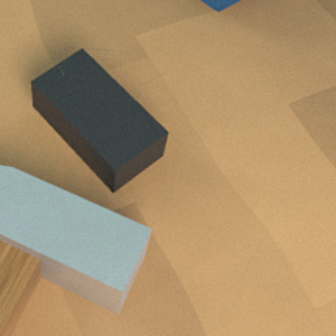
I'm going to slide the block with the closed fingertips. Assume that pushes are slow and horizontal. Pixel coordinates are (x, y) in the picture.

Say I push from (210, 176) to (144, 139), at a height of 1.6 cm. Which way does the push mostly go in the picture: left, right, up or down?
left

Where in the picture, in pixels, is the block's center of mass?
(97, 118)

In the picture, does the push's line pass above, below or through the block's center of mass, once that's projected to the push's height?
Through it

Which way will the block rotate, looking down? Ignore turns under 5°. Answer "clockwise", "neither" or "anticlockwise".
neither
